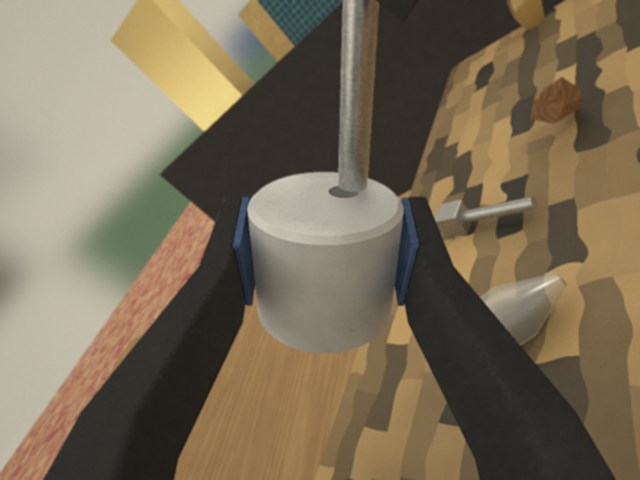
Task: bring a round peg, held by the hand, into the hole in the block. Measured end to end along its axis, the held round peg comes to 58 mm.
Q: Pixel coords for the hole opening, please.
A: [343, 191]

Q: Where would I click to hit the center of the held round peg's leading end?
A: [352, 185]

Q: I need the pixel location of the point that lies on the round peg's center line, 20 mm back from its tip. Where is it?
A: [356, 104]

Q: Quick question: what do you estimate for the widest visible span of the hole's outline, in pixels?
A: 31

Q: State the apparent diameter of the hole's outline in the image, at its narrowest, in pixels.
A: 13

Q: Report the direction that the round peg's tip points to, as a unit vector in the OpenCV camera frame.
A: [0.00, 0.86, 0.52]

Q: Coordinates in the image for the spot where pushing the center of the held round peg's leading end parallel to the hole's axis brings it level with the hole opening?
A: [352, 192]

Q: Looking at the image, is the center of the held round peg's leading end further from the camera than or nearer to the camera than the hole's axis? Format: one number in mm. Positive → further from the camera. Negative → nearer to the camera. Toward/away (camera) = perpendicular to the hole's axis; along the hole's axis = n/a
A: 0

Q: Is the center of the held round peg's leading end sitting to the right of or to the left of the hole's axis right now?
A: Right
